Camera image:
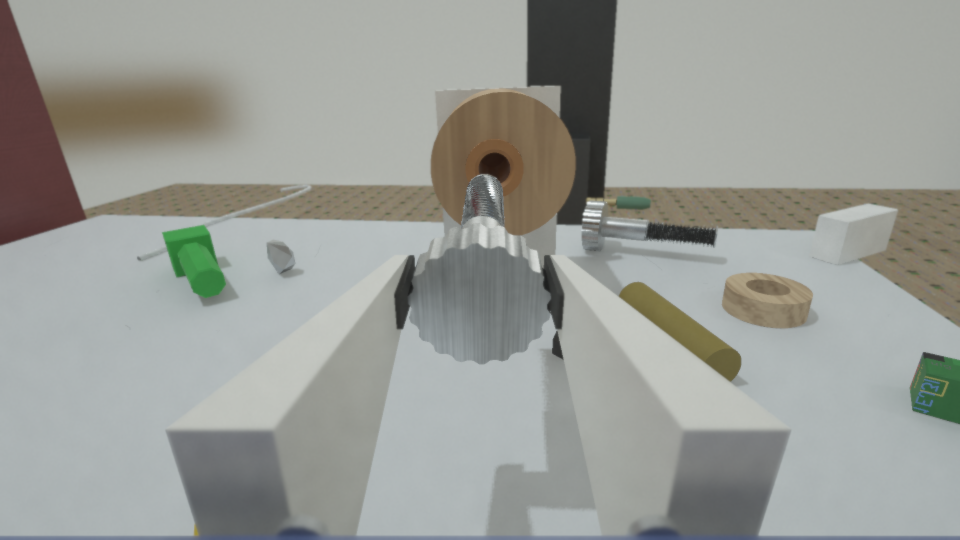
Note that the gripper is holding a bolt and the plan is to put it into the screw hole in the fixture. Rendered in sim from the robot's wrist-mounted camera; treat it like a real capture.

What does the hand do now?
Swing the bolt's back end 6.8° up in the image, pivoting on its tip. Shift the bolt 5.7 mm right. Then slide it straight in.
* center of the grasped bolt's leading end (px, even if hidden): [484, 190]
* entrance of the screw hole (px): [494, 169]
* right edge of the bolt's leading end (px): [501, 191]
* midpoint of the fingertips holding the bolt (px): [479, 270]
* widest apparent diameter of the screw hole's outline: 32 px
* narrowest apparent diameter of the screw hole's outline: 32 px
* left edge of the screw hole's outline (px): [478, 169]
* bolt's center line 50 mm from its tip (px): [482, 241]
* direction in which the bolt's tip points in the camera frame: [0.03, -0.49, 0.87]
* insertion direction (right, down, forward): [0.00, -0.38, 0.92]
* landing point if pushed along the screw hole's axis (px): [483, 169]
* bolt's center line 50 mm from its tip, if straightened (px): [486, 224]
